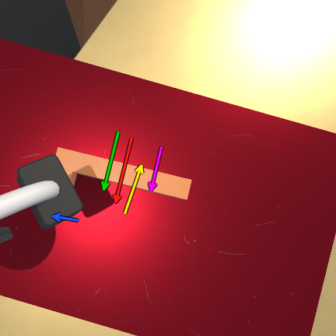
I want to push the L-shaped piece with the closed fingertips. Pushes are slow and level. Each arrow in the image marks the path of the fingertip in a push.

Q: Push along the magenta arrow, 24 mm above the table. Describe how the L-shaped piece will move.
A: It slides, and turns clockwise by about 15° (seen from above).
